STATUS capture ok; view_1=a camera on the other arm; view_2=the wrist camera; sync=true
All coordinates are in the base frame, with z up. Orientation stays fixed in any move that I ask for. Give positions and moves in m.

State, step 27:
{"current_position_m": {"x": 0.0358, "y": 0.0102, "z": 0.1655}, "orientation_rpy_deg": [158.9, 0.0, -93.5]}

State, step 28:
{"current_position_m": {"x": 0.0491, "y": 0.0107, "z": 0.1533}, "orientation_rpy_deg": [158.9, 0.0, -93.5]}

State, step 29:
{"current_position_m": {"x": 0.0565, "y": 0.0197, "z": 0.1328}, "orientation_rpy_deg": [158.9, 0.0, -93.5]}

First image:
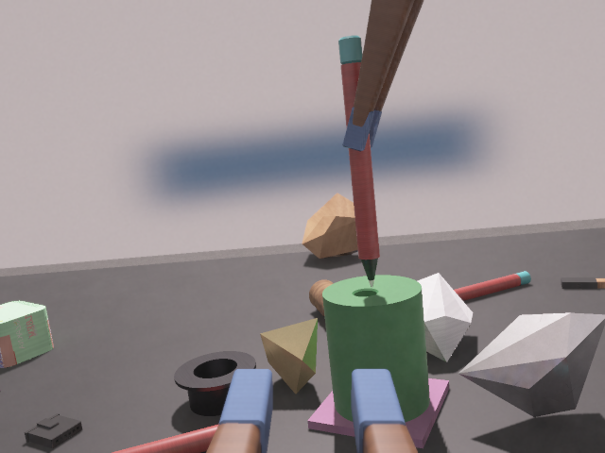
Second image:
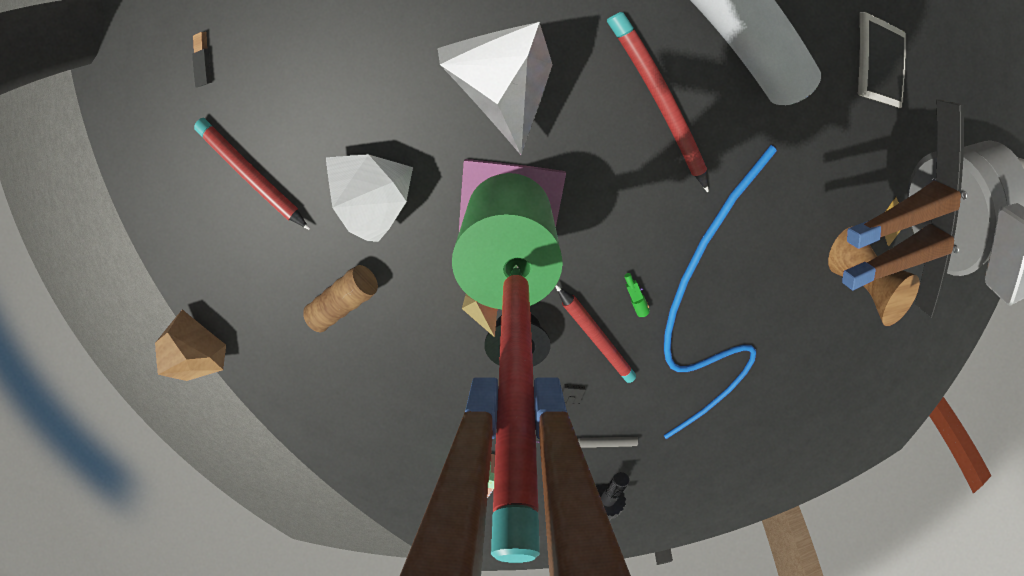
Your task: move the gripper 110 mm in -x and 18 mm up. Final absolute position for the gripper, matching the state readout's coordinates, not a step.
{"x": -0.0535, "y": 0.0197, "z": 0.1508}
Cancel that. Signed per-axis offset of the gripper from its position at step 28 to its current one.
{"x": 0.0074, "y": 0.0090, "z": -0.0205}
